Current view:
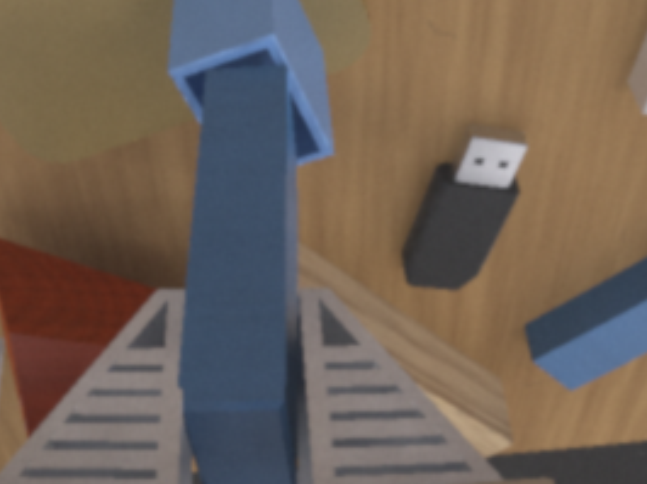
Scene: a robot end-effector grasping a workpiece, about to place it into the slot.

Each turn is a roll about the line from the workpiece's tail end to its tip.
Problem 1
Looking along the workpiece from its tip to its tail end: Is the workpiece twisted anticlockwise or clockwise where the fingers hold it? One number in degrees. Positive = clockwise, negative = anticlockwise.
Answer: +6
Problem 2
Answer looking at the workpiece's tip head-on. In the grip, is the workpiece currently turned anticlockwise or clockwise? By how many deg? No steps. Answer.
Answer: clockwise, 6°
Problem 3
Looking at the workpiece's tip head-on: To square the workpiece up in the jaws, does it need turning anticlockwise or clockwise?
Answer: anticlockwise
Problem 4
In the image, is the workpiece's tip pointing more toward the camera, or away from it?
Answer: away
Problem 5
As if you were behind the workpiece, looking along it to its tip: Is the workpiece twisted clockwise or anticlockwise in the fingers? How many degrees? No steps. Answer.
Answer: anticlockwise, 6°
